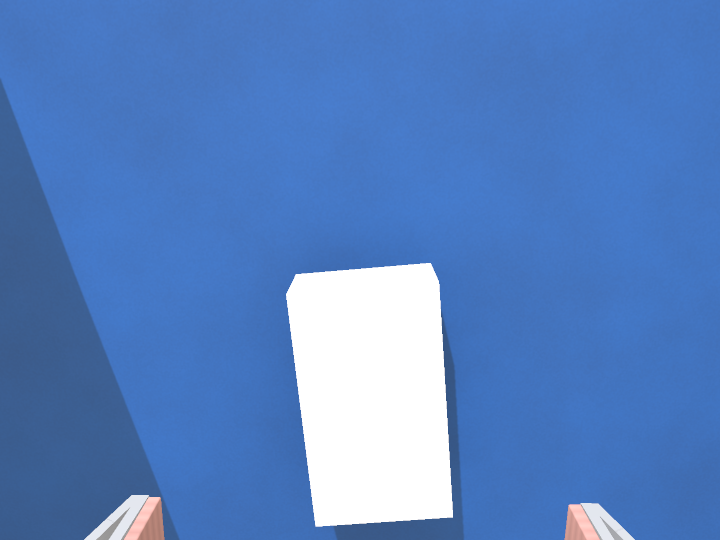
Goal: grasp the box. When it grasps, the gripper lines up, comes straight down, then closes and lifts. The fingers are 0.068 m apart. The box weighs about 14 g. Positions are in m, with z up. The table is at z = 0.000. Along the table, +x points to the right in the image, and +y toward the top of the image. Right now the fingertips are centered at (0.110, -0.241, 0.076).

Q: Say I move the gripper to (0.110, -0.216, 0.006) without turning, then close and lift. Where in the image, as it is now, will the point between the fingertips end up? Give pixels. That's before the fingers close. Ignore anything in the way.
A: (368, 281)

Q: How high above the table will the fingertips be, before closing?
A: 0.006 m

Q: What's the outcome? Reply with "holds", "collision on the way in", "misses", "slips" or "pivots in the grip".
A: holds
